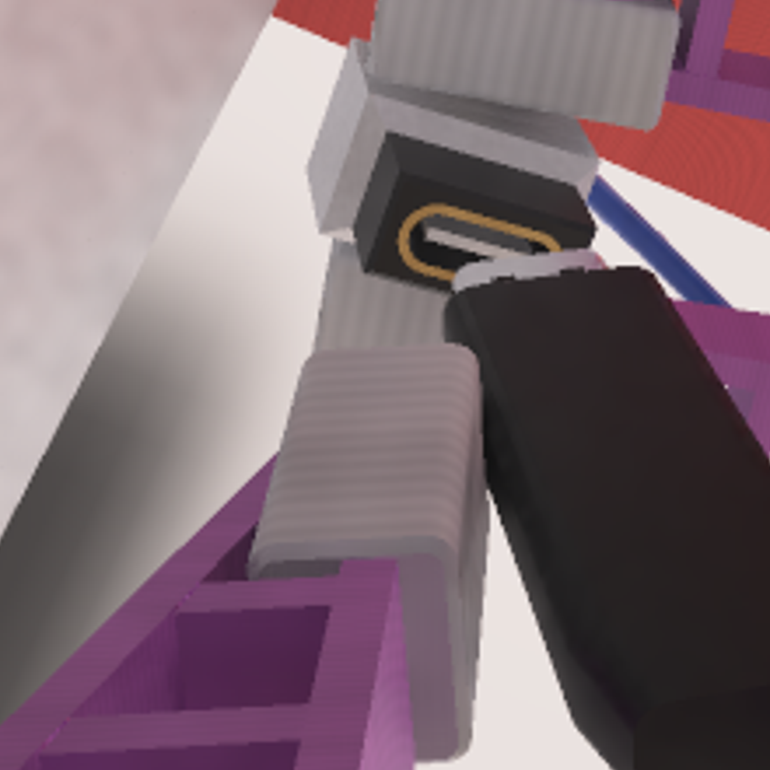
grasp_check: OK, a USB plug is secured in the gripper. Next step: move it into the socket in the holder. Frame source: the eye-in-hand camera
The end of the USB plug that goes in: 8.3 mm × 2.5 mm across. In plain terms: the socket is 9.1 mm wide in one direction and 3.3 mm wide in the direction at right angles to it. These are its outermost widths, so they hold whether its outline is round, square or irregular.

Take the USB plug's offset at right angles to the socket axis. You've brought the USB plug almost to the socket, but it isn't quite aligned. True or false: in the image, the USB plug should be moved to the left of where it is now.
True
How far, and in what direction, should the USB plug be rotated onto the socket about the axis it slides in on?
23 degrees clockwise
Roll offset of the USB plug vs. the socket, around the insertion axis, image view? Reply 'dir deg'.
ccw 23
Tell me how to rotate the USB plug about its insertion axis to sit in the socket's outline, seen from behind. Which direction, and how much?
Clockwise, 23 degrees
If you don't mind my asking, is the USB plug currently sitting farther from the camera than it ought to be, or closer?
closer
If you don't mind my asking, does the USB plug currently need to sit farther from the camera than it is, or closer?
farther
